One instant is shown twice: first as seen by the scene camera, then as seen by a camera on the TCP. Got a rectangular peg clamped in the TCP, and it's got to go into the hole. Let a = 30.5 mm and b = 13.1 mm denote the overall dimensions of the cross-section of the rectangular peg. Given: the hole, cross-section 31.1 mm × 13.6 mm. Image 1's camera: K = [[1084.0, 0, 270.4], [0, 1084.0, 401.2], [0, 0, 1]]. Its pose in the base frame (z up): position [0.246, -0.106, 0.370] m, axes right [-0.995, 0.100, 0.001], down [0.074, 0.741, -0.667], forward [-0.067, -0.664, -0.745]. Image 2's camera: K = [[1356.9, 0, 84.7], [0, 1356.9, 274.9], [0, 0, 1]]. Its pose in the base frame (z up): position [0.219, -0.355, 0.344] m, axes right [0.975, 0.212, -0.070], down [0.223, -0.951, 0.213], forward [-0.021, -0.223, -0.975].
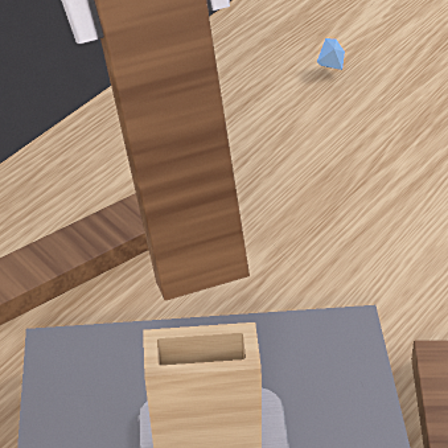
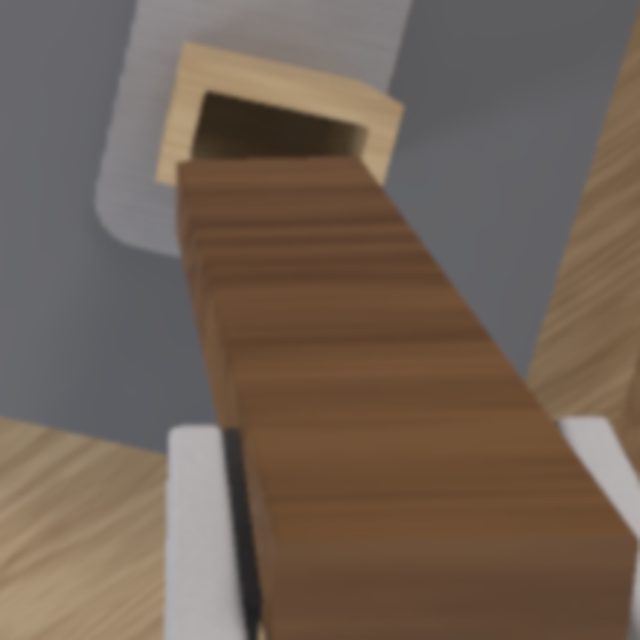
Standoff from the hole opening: 27.9 mm
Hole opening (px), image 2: [278, 143]
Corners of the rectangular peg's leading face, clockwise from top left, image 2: [176, 160], [362, 156], [358, 232], [175, 236]
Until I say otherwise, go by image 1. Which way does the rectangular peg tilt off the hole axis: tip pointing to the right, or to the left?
Right
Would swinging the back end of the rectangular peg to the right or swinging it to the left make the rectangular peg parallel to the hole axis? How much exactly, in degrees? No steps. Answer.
Right, 6.1 degrees
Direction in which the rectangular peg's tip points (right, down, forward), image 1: [0.12, 0.74, 0.66]
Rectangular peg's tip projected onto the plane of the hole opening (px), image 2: [258, 173]
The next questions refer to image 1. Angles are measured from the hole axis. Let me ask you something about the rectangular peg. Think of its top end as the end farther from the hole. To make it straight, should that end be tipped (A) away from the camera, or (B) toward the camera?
B
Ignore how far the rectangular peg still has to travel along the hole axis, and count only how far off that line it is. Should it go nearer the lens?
Yes
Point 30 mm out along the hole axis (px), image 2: [290, 165]
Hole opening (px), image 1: [201, 348]
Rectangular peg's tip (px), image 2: [268, 196]
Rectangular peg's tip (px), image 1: [202, 278]
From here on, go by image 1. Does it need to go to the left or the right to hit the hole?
left
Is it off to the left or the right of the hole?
right
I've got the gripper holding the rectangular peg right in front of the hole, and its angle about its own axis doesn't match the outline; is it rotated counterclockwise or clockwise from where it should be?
It's rotated 13.3° counterclockwise from where it should be.
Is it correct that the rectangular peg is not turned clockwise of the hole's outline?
Yes
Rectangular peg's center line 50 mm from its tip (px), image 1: [177, 147]
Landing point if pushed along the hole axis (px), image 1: [206, 336]
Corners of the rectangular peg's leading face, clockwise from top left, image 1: [155, 280], [239, 256], [250, 276], [164, 301]
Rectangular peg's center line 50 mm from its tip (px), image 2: [319, 310]
